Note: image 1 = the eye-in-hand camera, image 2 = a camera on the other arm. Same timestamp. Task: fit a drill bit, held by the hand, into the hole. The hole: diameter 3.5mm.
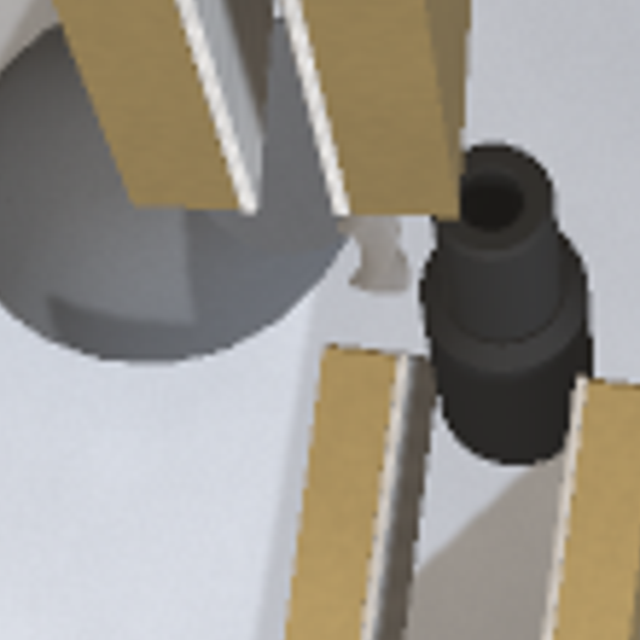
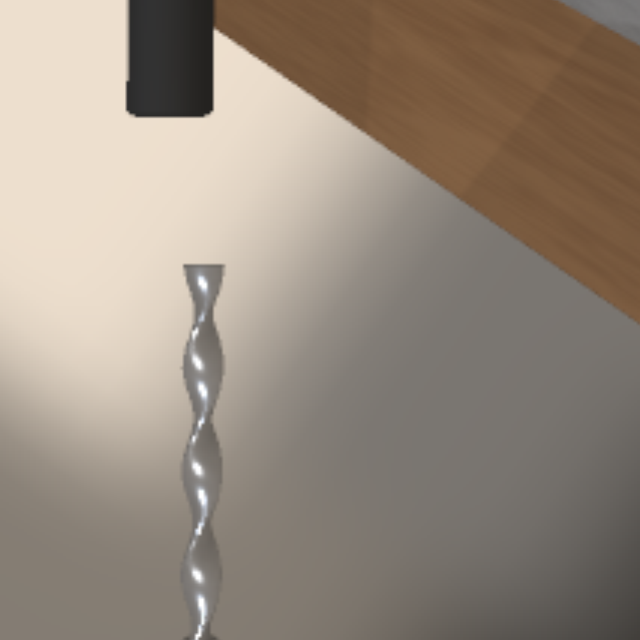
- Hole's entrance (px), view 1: (491, 198)
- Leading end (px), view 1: (381, 281)
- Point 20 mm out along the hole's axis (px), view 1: (472, 51)
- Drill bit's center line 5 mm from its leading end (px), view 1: (373, 247)
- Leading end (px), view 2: (204, 265)
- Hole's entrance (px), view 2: (170, 115)
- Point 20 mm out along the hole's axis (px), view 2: (167, 366)
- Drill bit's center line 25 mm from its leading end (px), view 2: (200, 602)
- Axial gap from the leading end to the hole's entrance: 10.7 mm
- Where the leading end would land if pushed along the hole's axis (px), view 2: (205, 122)
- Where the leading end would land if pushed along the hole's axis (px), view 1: (396, 349)
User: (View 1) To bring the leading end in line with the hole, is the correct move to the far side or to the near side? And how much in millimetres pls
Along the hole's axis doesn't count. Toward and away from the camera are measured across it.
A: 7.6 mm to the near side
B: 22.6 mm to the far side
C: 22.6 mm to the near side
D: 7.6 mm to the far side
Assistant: D
